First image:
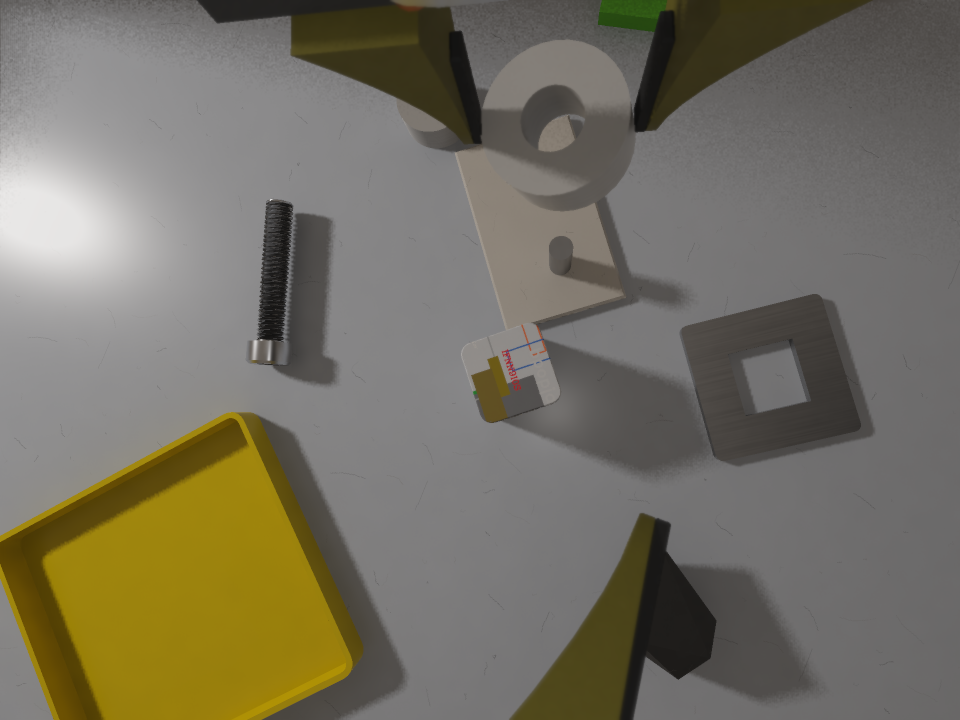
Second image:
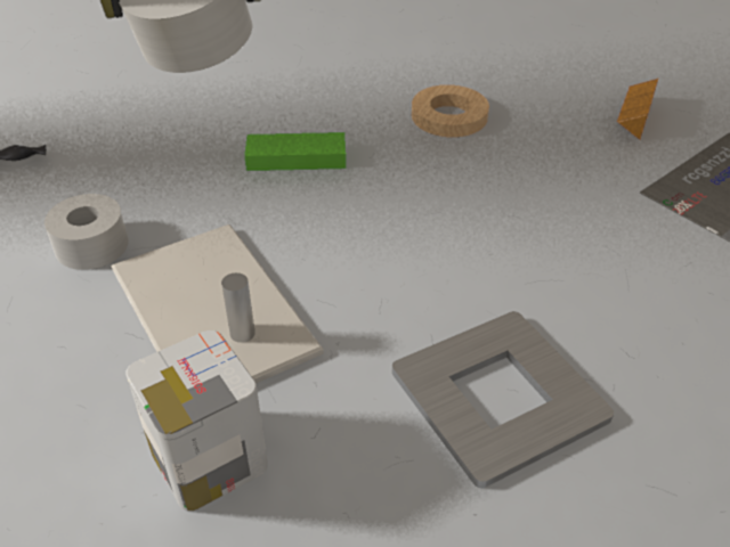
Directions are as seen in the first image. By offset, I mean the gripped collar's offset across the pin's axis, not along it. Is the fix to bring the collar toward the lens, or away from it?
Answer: Away from the lens, 1.1 mm.
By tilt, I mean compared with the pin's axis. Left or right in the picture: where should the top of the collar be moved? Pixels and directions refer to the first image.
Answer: Right
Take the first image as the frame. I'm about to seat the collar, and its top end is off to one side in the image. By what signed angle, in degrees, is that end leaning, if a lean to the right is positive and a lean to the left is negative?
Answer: -11°
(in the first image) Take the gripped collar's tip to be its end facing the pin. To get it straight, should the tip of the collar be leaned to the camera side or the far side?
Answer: Lean it 8° to the camera side.
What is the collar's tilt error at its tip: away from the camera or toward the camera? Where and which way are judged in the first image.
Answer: The tip is off by 8° away from the camera.
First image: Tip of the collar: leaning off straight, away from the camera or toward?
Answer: Away
